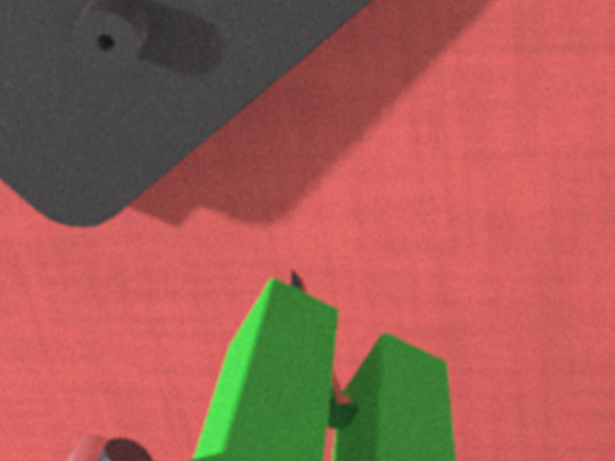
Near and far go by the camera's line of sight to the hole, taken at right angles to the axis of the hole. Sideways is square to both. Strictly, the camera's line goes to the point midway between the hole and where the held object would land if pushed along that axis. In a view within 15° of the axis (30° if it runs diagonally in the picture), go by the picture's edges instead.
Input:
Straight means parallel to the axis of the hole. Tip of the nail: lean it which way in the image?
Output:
Right

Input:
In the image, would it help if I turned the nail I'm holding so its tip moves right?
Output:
Yes

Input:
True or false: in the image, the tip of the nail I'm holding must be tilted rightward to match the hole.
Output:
True

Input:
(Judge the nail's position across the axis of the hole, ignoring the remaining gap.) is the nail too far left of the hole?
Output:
no

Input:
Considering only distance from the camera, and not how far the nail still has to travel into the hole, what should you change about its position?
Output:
Move it closer to the camera

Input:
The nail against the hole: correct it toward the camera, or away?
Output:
toward the camera

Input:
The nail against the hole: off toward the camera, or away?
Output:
away
